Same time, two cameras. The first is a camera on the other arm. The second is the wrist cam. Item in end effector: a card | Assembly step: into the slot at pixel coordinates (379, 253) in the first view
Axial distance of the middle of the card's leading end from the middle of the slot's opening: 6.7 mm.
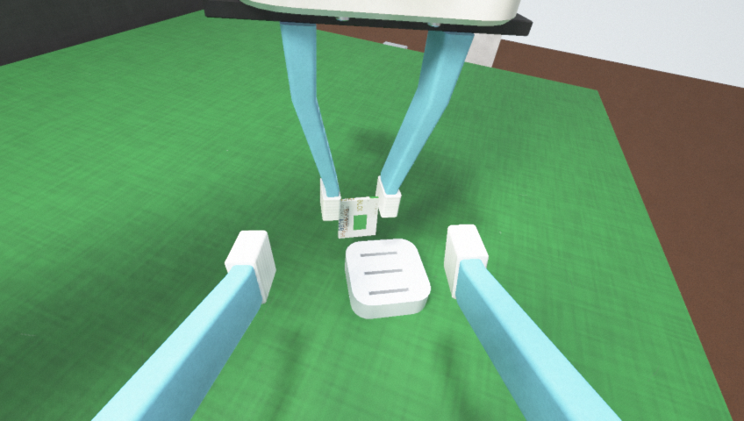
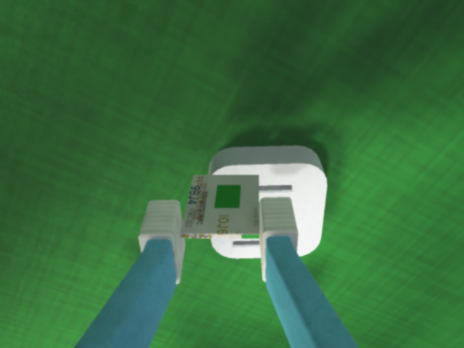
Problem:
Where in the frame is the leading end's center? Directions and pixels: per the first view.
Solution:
[356, 235]
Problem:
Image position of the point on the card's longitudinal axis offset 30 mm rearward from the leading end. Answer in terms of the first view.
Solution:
[358, 201]
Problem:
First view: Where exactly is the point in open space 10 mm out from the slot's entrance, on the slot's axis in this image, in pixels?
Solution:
[381, 242]
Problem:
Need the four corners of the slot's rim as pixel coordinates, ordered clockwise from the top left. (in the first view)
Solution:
[360, 253], [397, 250], [398, 253], [361, 256]
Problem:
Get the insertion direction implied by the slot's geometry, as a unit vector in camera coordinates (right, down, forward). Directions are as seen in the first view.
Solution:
[-0.10, 0.74, 0.66]
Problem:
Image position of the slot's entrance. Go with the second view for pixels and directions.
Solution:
[261, 189]
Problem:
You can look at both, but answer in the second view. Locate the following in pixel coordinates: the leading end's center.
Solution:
[226, 176]
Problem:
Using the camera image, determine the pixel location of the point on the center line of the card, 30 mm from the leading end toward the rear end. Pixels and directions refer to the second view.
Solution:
[220, 232]
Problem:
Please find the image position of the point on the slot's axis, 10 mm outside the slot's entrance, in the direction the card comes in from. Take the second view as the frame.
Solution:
[263, 204]
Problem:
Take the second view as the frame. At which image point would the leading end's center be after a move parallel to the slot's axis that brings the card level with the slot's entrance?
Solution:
[226, 167]
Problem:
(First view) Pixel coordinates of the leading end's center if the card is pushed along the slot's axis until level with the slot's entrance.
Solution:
[356, 242]
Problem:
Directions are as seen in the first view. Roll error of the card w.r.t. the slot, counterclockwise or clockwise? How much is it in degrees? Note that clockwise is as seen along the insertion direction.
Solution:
0.0°
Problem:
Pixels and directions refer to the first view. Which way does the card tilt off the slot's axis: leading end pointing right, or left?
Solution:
right
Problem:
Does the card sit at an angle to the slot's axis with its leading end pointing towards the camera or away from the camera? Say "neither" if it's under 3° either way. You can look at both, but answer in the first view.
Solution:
neither
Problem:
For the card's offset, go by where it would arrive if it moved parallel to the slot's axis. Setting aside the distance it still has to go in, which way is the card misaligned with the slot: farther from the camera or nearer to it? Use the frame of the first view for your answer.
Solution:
Farther
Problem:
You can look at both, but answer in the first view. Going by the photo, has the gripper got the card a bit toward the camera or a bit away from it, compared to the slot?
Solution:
A bit away from the camera, 6.3 mm.
